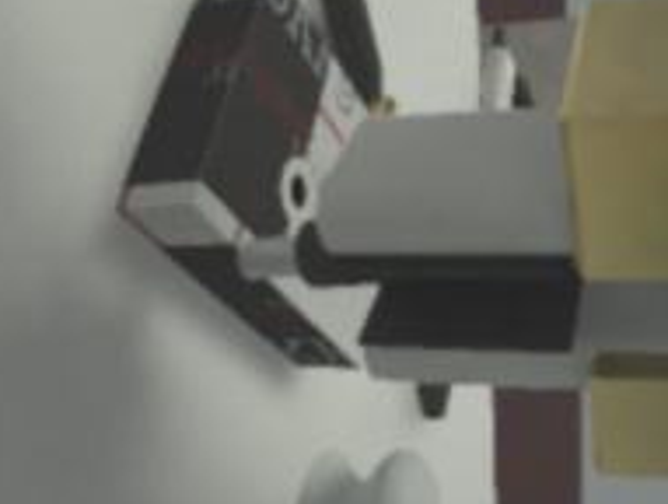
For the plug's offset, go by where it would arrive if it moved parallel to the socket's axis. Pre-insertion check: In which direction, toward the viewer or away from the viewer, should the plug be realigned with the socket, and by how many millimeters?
Away from the viewer, 19.5 mm
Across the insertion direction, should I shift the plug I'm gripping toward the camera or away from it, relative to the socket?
I should shift it away from the camera.
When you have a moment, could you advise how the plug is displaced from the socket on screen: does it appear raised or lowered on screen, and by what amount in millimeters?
Lowered, 10.0 mm
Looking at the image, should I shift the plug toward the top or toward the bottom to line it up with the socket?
Shift it toward the top of the image.
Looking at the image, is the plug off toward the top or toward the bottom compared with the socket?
It's off toward the bottom of the image.
